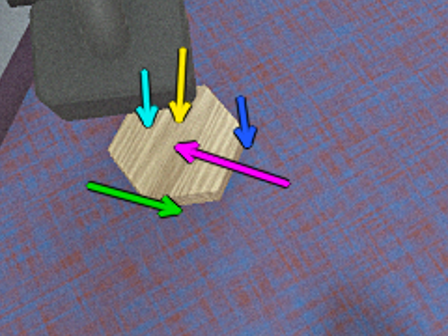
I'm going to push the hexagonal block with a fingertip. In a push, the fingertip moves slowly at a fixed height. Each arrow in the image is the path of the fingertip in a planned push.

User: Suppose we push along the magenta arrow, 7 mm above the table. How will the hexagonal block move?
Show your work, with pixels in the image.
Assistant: The push goes from (286, 183) to (178, 147).
In the image, it goes mostly left.
The center of mass is at (178, 145).
The push's line passes through the center of mass.
Pushing left, through the center of mass, slides it with almost no turn.
Answer: It slides along with almost no turn.
